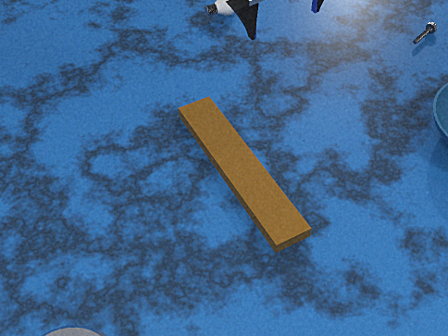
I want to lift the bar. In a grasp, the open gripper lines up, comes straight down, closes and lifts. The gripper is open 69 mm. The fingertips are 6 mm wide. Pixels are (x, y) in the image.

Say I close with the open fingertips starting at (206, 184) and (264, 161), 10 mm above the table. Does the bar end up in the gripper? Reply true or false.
true
